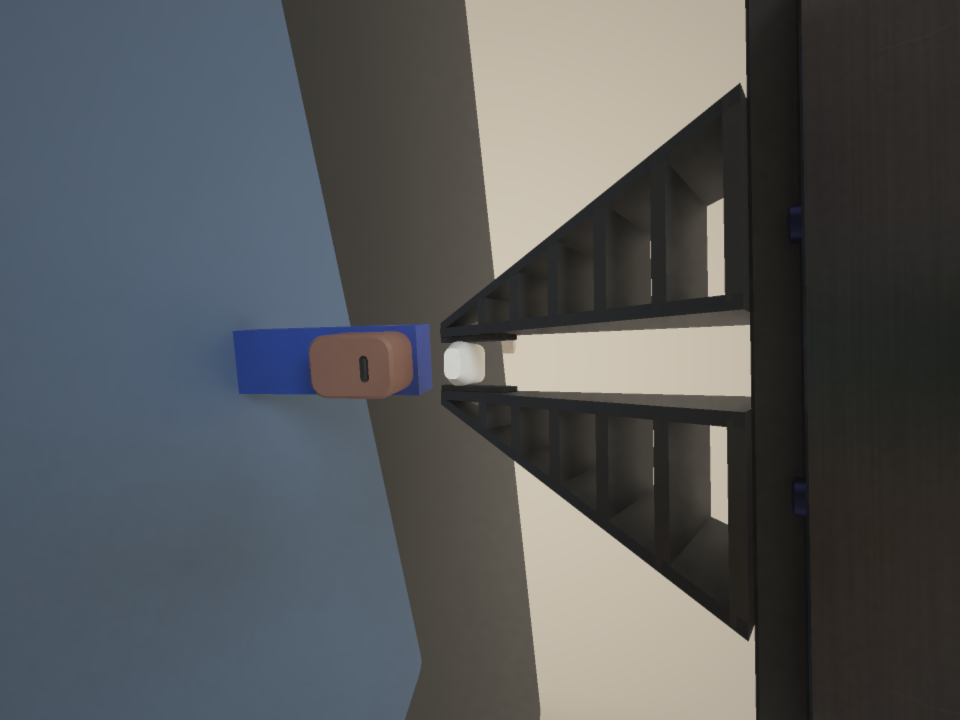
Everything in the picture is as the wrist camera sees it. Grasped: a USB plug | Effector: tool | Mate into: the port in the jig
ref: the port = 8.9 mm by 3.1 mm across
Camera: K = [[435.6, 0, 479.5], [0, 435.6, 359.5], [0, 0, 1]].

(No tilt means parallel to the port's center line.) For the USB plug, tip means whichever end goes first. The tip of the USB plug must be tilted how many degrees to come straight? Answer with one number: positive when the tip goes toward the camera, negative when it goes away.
+3°

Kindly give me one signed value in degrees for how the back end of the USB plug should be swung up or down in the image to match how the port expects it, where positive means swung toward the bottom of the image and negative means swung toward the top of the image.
+7°

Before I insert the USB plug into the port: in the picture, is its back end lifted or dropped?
Lifted

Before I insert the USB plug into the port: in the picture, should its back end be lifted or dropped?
Dropped

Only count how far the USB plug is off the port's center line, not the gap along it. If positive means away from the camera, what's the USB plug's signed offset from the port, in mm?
-40 mm

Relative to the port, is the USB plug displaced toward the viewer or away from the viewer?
Toward the viewer

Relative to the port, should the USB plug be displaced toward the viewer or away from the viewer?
Away from the viewer
